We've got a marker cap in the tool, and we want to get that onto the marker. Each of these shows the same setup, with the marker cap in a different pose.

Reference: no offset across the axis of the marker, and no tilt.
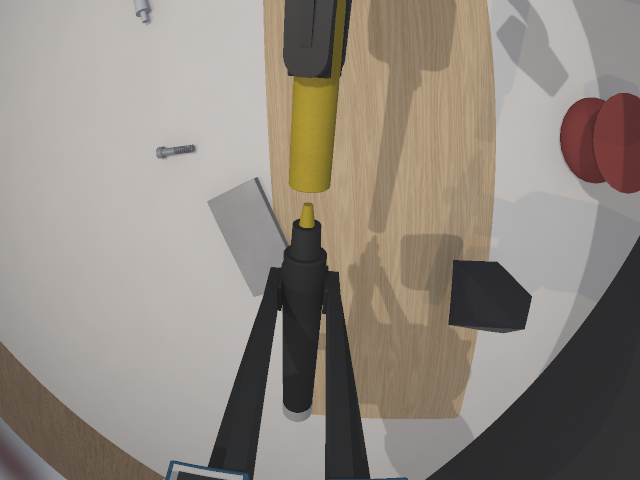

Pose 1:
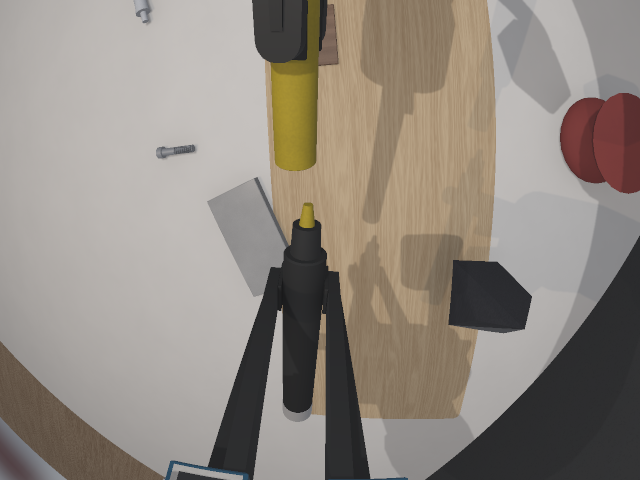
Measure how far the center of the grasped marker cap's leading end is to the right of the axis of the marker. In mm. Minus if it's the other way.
-4.7
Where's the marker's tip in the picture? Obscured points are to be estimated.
(308, 204)
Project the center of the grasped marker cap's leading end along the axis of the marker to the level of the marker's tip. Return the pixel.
(293, 199)

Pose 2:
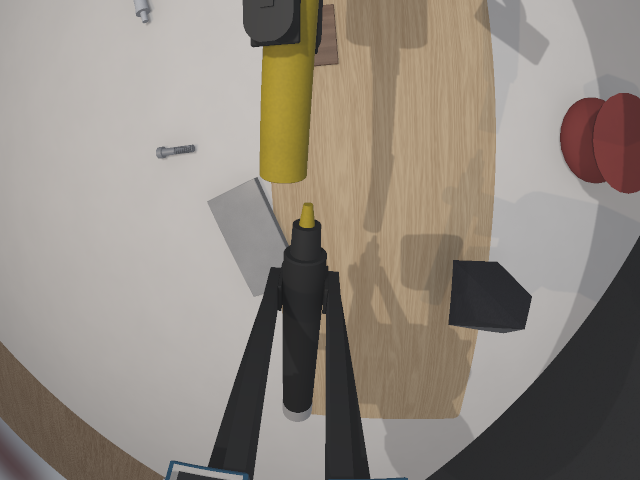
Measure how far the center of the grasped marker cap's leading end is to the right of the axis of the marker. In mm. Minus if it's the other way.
-7.8
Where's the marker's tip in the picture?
(308, 204)
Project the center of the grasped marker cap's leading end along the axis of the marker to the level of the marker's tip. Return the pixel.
(282, 218)

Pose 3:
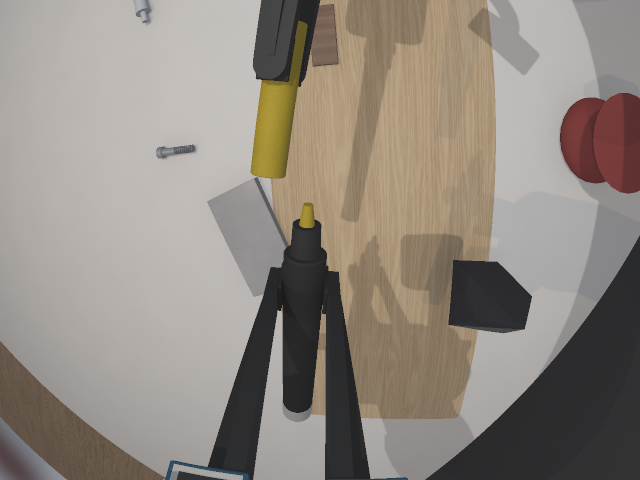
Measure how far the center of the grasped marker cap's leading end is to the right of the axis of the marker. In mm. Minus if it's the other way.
-14.1
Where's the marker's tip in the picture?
(308, 204)
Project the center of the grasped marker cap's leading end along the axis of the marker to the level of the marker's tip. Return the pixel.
(267, 181)

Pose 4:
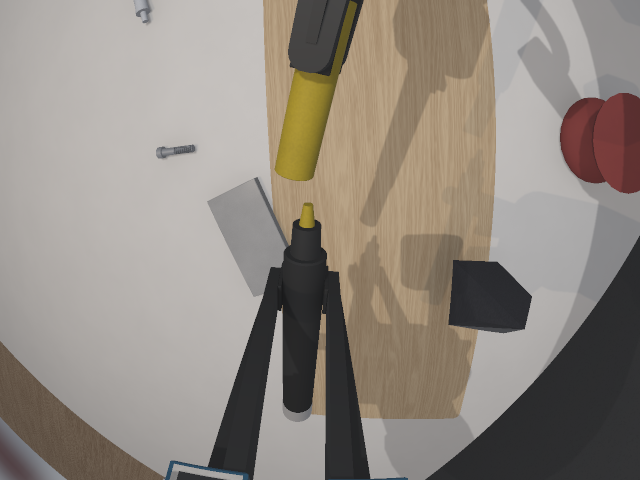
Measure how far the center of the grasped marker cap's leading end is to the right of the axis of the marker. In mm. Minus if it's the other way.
-5.1
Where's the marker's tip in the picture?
(308, 204)
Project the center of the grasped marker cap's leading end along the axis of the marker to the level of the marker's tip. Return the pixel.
(293, 196)

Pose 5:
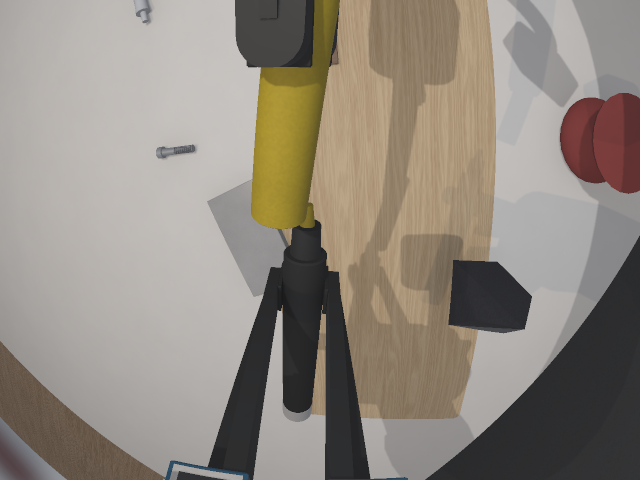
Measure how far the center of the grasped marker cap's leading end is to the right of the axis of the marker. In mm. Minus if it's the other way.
-7.8
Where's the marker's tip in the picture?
(308, 204)
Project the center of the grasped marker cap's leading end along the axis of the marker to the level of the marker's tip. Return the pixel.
(278, 250)

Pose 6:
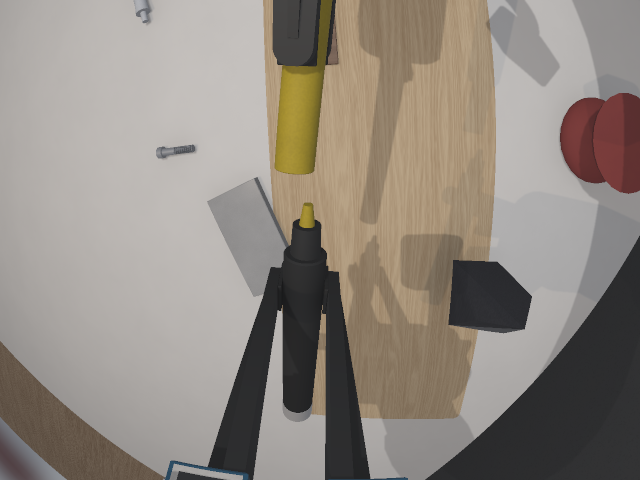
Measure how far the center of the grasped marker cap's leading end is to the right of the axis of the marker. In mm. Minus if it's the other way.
-5.0
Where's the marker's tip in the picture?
(308, 204)
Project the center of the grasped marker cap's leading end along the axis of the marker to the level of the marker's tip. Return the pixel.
(293, 196)

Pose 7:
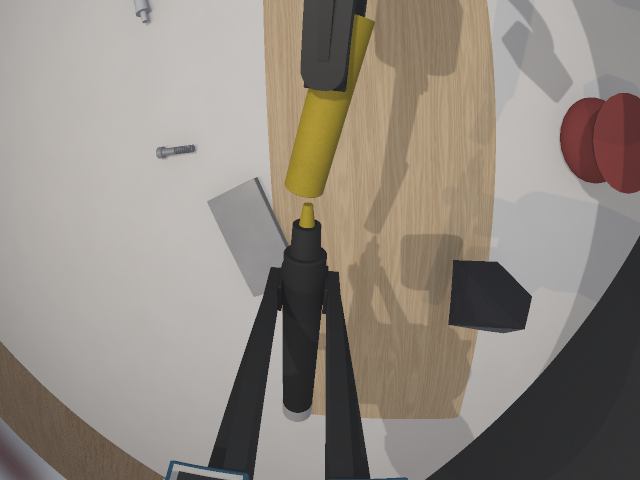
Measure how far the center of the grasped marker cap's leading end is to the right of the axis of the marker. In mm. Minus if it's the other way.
-1.8
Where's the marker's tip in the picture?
(308, 204)
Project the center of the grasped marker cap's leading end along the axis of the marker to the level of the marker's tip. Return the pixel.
(303, 199)
